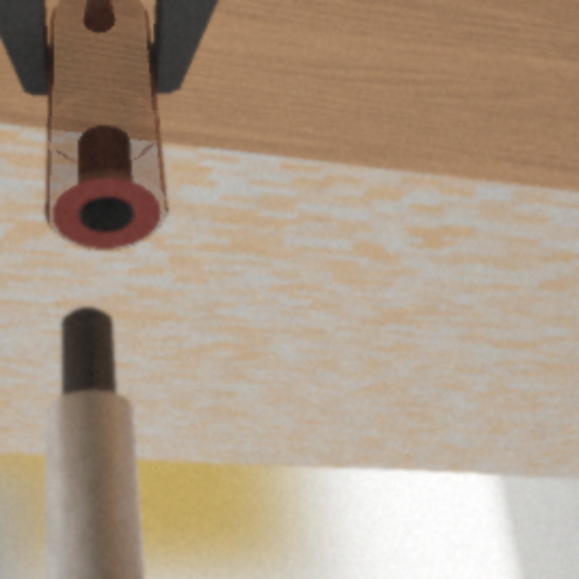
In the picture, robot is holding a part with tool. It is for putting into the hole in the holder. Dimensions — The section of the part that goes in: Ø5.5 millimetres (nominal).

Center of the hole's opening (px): (106, 214)
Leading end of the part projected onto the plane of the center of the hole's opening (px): (85, 238)
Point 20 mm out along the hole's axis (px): (112, 373)
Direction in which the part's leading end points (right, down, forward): [-0.04, -0.74, 0.67]
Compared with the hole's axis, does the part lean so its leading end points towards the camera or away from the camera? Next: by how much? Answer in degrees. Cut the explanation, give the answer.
Towards, 1.0°
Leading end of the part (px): (86, 316)
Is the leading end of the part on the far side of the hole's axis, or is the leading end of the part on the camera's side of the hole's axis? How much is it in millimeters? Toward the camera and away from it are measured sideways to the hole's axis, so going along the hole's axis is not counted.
Far side, 4.1 mm
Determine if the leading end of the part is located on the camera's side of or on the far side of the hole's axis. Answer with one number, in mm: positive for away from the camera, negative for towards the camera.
4.1
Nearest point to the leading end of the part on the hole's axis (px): (109, 293)
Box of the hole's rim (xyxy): [78, 196, 134, 232]
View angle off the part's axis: 57.2°
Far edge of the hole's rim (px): (106, 232)
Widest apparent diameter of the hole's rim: 56 px
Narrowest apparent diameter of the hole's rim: 36 px
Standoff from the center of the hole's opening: 10.7 mm
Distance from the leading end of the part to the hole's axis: 4.7 mm
